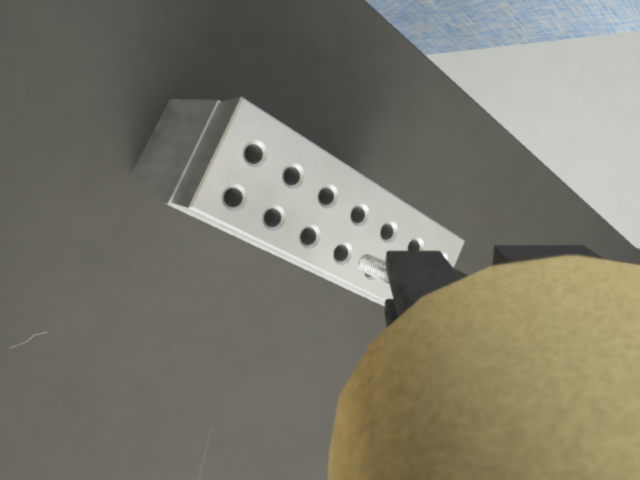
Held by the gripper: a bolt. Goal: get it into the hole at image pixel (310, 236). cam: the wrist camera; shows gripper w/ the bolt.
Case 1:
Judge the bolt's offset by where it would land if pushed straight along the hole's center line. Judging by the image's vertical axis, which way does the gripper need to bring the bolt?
Up
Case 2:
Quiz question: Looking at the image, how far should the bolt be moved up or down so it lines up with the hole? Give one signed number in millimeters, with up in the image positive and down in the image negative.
+4.3 mm
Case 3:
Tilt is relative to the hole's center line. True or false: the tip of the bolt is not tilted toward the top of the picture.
False
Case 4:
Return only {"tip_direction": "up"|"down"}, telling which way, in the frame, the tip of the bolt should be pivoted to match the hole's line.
{"tip_direction": "down"}
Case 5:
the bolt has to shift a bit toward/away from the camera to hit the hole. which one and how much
toward, 12.8 mm
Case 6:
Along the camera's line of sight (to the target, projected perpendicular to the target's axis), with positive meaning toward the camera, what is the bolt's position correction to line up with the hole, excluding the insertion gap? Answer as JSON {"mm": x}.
{"mm": 12.8}
